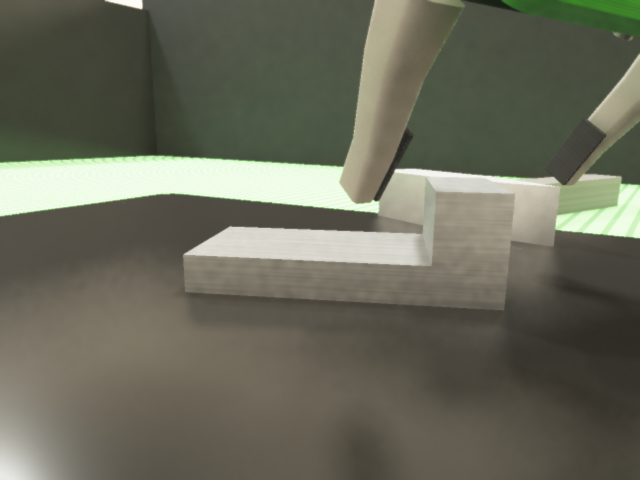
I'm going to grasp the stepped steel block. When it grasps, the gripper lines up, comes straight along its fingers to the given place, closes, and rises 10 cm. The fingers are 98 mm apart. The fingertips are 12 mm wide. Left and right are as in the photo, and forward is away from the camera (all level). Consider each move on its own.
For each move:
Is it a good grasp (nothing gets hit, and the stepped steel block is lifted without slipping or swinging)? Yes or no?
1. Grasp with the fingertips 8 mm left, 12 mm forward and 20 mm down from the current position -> Yes
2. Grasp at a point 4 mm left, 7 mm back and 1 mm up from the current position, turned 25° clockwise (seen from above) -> No
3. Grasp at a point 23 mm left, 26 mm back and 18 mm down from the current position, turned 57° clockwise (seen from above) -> No
